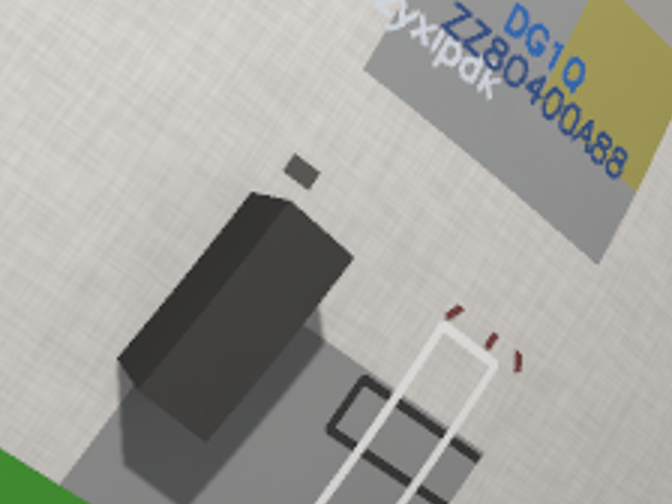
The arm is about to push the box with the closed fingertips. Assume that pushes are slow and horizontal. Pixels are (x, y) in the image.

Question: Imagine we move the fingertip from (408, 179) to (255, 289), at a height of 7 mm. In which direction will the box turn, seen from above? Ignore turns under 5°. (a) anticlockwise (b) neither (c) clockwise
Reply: b
